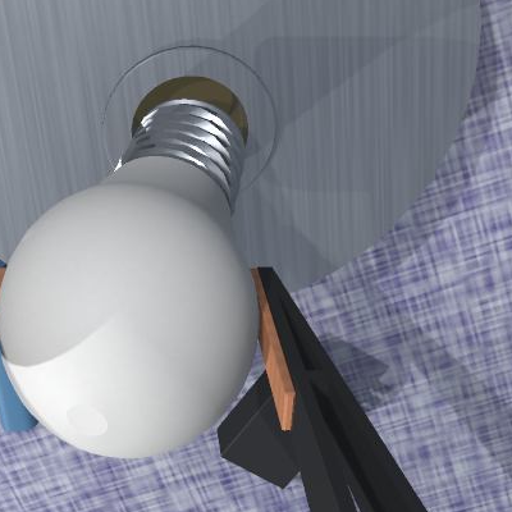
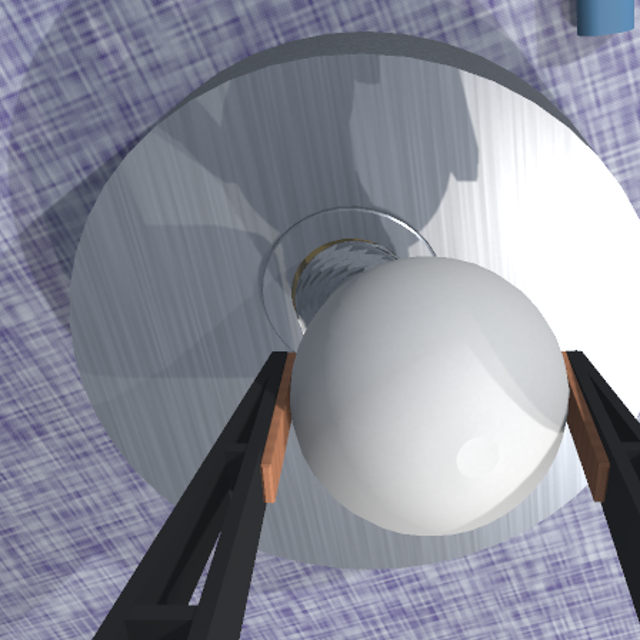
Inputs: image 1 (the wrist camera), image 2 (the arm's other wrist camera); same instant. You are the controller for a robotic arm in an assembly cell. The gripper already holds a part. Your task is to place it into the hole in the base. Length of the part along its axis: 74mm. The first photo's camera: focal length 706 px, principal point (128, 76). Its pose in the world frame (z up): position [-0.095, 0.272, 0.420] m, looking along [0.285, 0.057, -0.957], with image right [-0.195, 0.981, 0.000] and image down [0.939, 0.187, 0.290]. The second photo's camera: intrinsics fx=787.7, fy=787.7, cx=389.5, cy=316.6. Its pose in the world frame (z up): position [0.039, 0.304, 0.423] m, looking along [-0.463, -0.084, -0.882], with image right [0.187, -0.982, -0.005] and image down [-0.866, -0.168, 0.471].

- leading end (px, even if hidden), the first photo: (191, 145)
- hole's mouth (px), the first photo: (189, 131)
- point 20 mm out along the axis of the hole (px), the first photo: (198, 167)
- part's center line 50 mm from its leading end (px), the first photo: (133, 297)
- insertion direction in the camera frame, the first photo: [0.00, -0.29, 0.96]
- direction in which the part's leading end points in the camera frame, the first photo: [0.27, -0.43, 0.86]
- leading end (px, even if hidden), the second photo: (351, 296)
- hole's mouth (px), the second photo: (353, 295)
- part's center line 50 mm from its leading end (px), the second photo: (421, 385)
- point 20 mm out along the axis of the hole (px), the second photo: (348, 340)
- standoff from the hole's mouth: 3.8 mm
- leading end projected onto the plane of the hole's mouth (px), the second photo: (352, 288)
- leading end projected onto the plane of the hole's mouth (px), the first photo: (189, 138)
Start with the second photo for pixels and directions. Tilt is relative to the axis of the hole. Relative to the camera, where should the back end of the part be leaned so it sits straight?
Away from the camera
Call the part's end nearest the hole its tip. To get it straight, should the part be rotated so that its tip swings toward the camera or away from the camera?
Toward the camera
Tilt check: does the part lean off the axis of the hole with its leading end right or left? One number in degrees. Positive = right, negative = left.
-14
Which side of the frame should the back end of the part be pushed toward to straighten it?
Left
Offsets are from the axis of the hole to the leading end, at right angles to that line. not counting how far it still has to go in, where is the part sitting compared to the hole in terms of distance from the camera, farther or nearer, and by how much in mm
nearer, 1.7 mm
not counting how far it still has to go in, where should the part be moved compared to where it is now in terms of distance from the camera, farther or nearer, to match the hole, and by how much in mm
farther, 1.7 mm
